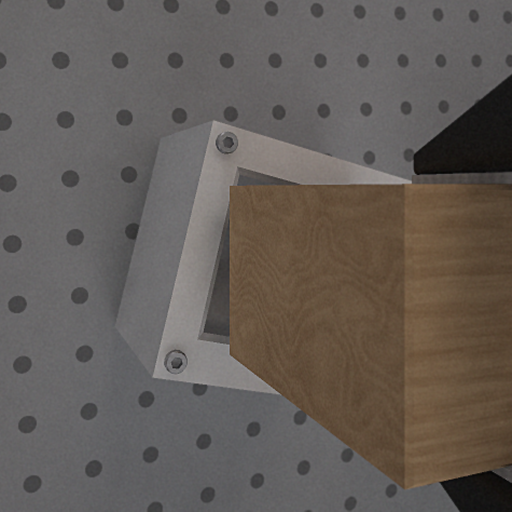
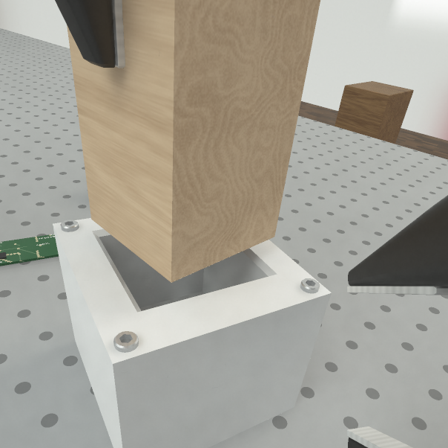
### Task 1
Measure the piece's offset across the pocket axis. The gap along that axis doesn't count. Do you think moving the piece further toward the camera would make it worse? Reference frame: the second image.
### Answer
No
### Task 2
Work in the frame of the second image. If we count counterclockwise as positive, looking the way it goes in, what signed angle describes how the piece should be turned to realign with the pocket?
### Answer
-14°
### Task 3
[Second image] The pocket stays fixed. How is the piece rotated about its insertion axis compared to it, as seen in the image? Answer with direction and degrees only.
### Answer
counterclockwise 14 degrees
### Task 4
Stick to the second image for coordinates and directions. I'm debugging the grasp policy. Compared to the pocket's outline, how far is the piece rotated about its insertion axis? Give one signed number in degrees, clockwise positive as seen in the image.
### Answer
-14°
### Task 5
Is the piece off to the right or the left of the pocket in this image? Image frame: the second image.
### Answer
The right
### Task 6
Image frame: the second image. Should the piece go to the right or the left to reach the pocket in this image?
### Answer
The left
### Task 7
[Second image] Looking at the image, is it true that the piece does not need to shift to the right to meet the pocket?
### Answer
Yes
